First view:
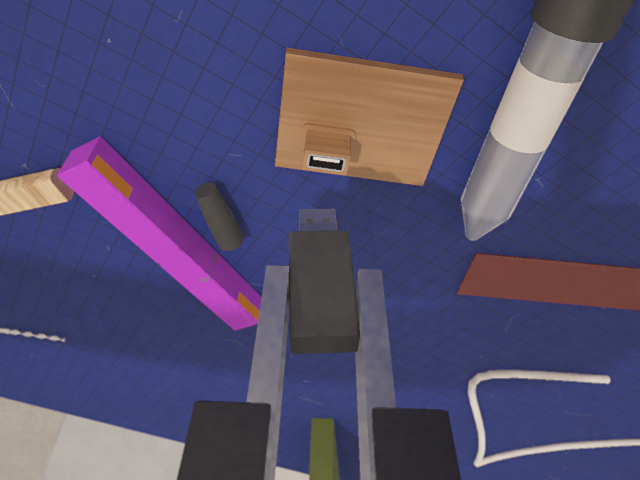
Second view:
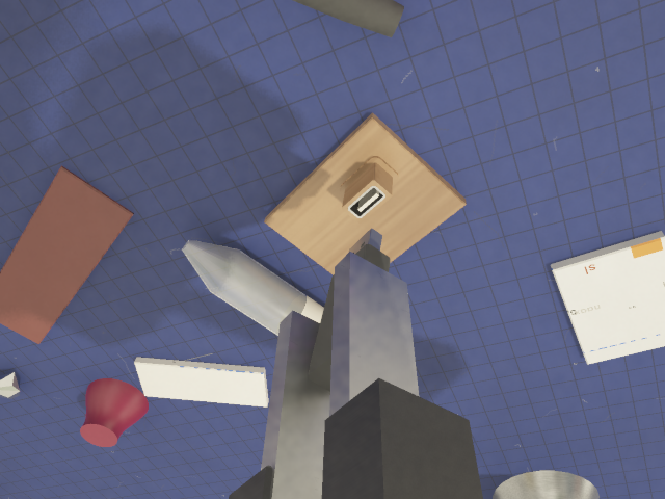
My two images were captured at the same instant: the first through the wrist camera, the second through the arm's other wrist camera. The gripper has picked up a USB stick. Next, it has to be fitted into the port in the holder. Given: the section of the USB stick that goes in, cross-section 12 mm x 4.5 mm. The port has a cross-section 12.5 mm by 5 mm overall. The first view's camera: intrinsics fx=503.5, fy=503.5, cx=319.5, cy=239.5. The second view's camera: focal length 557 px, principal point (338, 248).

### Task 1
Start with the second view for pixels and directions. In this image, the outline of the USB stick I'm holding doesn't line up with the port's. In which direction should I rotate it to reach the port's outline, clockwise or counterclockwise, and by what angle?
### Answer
Clockwise, 6.2°.

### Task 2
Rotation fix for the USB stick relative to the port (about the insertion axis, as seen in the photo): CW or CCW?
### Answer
CW

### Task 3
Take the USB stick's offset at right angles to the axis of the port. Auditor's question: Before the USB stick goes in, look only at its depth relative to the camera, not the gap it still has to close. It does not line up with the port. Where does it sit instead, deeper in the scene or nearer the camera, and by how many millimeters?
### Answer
Nearer the camera, 2.0 mm

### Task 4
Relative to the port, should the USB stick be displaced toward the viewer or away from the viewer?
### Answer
Away from the viewer

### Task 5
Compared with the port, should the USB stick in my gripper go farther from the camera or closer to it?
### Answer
It should go farther from the camera.

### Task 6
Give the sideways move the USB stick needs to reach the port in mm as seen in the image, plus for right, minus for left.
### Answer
-1.3 mm

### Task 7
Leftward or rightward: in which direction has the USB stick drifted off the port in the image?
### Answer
Rightward

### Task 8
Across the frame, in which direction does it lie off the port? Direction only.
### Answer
right
